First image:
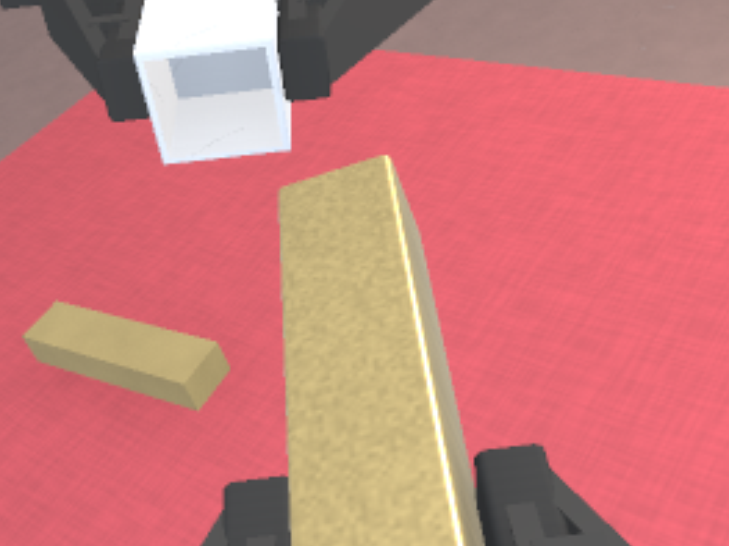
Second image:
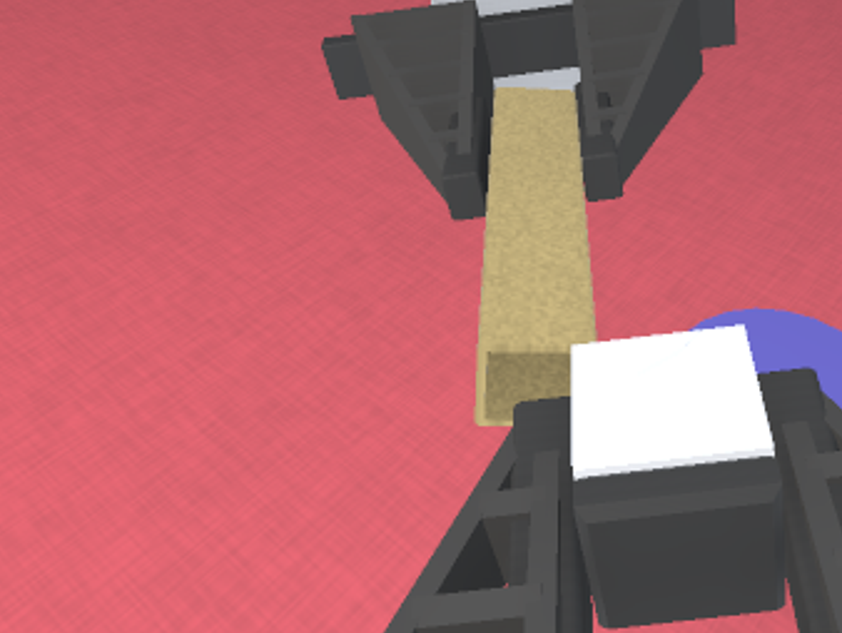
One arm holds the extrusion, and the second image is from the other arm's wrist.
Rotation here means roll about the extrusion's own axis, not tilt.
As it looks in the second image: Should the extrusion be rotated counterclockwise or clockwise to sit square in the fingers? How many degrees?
counterclockwise, 13°
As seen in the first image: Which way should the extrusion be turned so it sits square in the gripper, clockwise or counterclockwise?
clockwise
